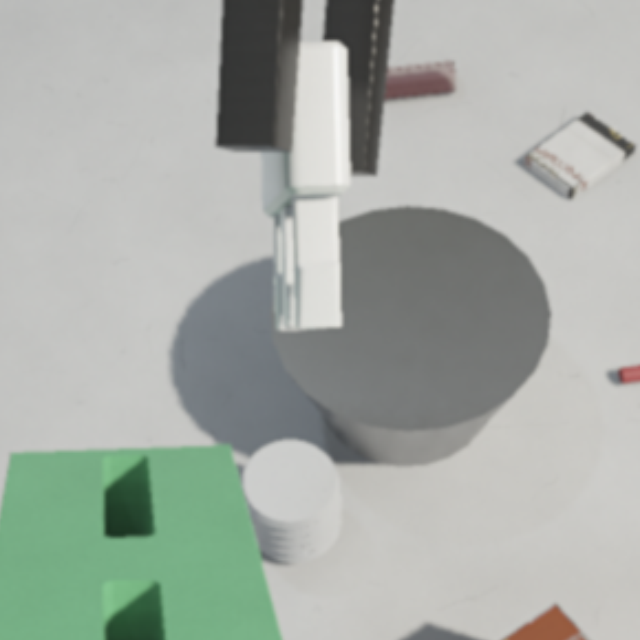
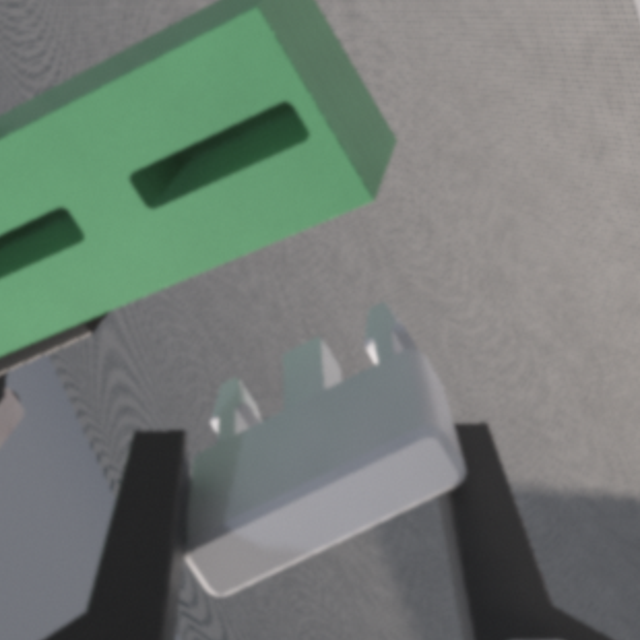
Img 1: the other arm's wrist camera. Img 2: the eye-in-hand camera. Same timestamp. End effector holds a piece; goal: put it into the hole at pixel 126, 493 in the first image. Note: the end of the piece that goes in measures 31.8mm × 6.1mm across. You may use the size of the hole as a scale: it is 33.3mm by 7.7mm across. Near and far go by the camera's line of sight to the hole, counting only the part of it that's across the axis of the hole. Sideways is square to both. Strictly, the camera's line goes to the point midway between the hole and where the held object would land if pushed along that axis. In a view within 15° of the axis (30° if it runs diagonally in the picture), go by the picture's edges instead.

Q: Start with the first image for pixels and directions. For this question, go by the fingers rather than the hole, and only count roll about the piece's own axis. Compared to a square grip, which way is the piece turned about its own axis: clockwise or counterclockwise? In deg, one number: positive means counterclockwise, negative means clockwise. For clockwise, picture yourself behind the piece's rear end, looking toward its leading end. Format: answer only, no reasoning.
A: 27.3
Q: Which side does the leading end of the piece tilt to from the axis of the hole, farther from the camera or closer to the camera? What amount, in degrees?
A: 16.1° closer
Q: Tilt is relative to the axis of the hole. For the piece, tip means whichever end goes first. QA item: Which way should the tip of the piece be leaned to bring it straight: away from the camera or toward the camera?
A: The tip should be leaned 16.1° away from the camera.
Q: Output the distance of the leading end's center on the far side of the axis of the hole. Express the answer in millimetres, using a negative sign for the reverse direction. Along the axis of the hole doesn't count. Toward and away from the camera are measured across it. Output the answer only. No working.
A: 9.8
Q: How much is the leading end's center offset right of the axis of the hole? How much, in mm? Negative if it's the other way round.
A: 27.7
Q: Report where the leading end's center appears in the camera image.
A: x=306, y=328
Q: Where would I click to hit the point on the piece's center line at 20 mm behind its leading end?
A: x=302, y=197
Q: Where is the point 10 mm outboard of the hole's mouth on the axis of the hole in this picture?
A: x=124, y=432
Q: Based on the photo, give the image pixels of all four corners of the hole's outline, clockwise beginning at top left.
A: x=102, y=456, x=148, y=454, x=156, y=537, x=102, y=538
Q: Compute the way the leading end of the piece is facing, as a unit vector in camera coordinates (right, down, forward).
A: [0.03, 1.00, 0.01]
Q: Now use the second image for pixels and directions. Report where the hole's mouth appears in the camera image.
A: x=216, y=157
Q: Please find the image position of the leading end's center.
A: x=311, y=359
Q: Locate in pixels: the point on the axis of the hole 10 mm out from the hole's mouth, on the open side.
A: x=198, y=184
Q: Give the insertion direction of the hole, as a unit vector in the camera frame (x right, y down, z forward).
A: [0.28, -0.39, 0.88]
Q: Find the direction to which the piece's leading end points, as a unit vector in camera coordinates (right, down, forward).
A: [0.03, -0.28, 0.96]
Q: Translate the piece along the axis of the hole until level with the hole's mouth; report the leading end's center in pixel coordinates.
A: x=341, y=279
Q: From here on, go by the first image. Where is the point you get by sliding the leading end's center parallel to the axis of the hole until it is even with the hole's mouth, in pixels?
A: x=305, y=469
